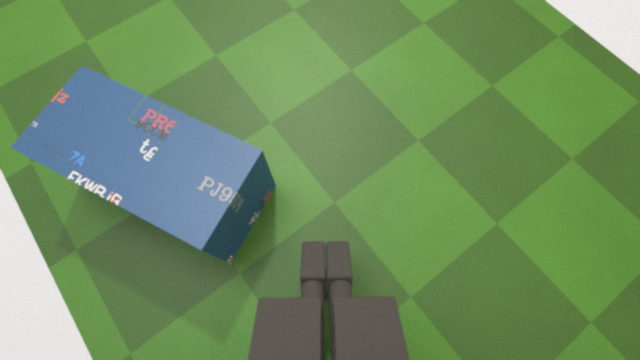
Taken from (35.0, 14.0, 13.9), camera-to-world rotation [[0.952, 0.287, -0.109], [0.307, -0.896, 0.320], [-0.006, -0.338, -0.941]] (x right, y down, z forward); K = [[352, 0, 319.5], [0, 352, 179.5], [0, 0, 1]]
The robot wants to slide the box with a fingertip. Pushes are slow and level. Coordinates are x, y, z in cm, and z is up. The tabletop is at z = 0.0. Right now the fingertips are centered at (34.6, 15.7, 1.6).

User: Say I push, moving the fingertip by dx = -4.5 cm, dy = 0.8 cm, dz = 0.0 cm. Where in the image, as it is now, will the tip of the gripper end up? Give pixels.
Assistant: (213, 195)

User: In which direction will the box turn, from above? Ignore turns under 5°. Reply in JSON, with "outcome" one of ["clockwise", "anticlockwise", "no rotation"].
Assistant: {"outcome": "no rotation"}
